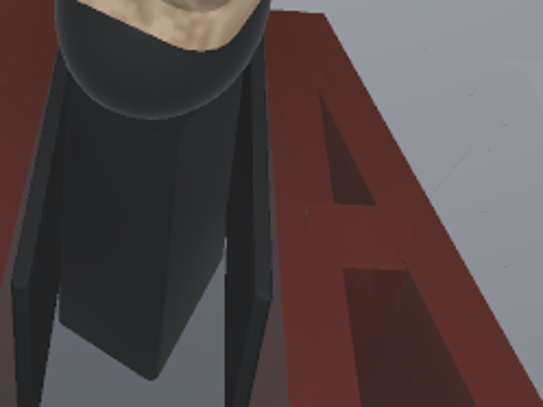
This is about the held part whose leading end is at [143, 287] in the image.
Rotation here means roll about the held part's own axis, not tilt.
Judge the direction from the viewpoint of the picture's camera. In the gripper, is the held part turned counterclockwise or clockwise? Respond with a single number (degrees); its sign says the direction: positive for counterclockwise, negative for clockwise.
-28

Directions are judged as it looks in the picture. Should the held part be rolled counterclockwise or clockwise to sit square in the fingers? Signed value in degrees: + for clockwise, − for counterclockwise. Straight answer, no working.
-28
